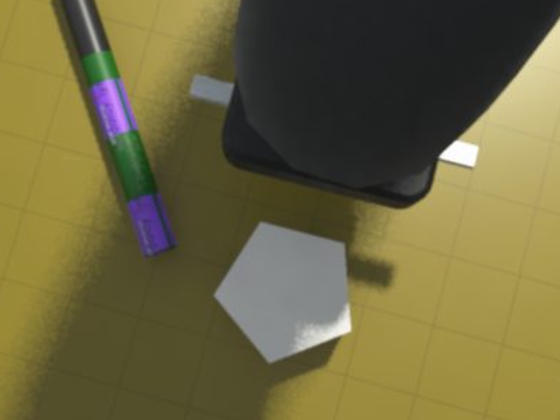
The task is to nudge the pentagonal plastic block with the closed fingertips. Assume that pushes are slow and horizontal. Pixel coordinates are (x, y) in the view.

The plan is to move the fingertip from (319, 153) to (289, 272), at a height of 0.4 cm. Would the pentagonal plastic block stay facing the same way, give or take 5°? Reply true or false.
true
